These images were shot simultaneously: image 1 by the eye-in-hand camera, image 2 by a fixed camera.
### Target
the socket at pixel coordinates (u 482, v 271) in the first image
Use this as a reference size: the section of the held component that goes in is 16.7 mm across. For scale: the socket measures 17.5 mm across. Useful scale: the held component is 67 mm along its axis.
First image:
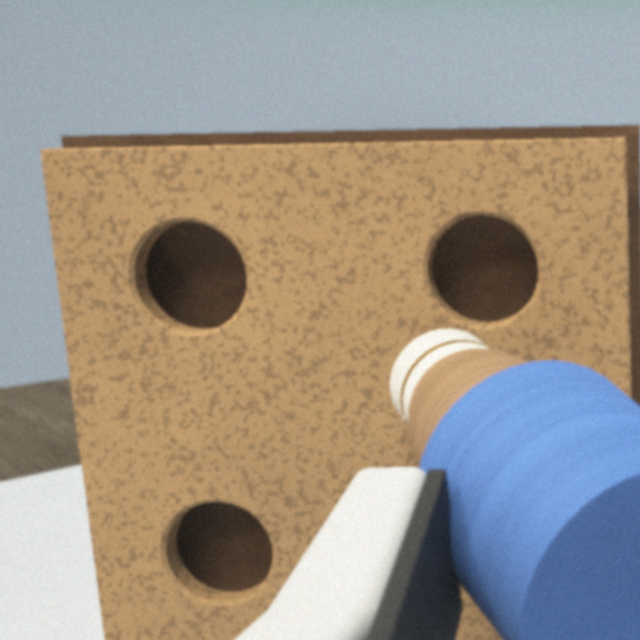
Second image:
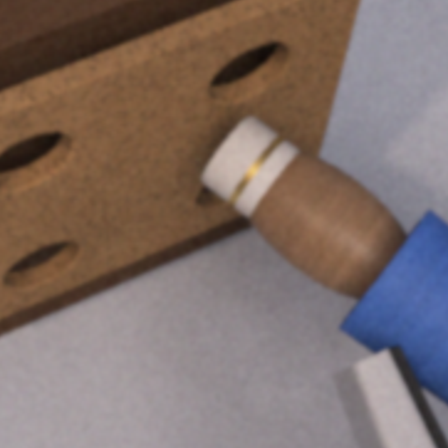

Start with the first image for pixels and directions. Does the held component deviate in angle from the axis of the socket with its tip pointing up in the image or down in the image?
up

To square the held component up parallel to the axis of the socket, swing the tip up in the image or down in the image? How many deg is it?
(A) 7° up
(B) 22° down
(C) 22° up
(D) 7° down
D

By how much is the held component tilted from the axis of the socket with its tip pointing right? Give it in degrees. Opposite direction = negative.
-26

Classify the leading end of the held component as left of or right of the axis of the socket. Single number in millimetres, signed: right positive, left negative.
-6

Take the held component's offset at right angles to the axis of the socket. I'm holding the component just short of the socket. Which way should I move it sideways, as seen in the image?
Right.

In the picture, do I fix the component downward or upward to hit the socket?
Fix it upward in the picture.

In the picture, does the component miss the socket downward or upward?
It misses downward in the picture.
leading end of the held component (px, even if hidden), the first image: (442, 379)
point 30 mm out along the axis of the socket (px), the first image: (450, 293)
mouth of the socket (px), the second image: (250, 74)
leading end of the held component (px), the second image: (226, 147)
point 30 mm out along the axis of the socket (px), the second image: (329, 201)
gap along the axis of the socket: 5 mm
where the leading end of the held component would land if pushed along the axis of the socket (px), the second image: (215, 129)
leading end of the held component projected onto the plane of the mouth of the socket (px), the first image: (447, 373)
